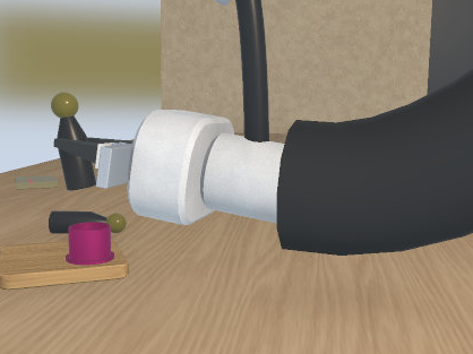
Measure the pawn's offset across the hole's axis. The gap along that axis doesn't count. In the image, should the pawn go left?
No

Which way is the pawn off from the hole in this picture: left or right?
left

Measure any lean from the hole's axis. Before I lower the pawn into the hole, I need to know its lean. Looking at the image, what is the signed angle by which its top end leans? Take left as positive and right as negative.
10°

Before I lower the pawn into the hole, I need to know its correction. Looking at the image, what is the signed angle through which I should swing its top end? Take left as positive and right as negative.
-10°

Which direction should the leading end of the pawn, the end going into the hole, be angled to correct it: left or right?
left
